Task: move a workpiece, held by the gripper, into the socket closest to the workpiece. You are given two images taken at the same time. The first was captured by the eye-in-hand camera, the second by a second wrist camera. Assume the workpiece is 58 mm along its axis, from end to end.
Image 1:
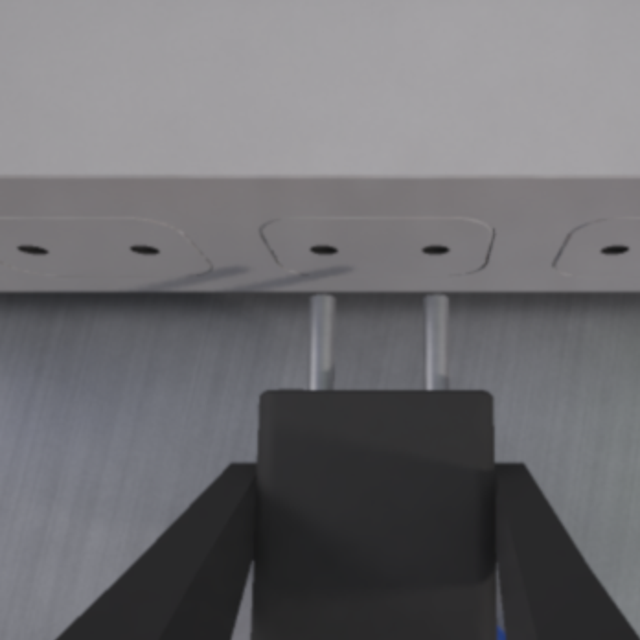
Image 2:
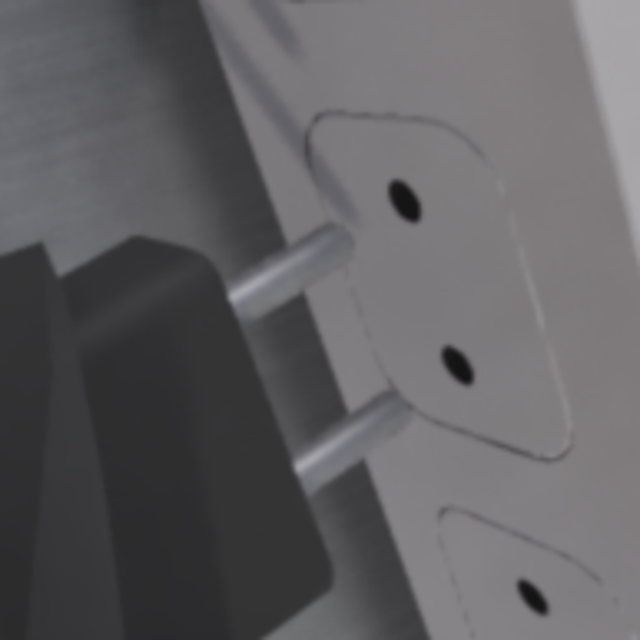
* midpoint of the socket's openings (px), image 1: (379, 250)
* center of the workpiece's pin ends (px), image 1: (379, 296)
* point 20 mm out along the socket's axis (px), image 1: (378, 366)
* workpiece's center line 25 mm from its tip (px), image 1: (377, 445)
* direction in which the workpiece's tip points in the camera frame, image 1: [0.00, -0.99, 0.16]
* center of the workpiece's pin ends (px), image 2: (372, 324)
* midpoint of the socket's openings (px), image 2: (431, 285)
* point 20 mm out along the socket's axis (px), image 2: (278, 384)
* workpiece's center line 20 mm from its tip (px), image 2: (212, 428)
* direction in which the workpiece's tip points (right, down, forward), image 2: [0.80, -0.47, 0.37]
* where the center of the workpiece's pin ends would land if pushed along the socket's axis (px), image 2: (432, 285)
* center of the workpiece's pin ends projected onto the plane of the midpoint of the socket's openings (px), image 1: (379, 250)
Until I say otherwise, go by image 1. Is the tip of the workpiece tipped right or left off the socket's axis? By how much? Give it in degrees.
0 degrees
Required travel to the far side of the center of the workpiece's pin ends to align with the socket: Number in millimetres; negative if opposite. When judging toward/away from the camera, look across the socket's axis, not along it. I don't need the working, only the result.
0.1
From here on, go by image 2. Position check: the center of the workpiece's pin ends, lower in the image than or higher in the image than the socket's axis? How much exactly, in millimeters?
0.0 mm
